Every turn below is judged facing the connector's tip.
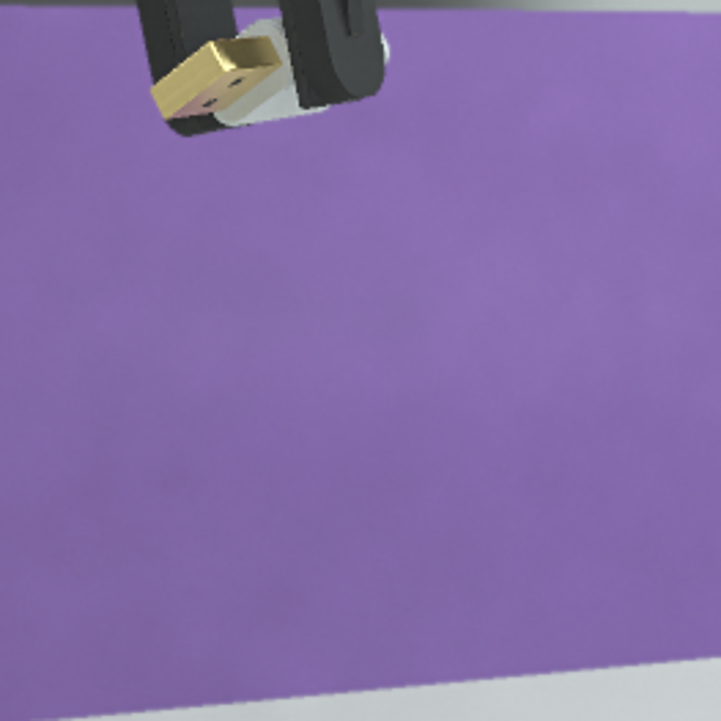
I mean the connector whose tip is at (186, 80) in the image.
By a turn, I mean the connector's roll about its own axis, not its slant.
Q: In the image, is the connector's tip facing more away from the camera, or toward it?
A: Toward

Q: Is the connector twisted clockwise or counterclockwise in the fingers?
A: Counterclockwise
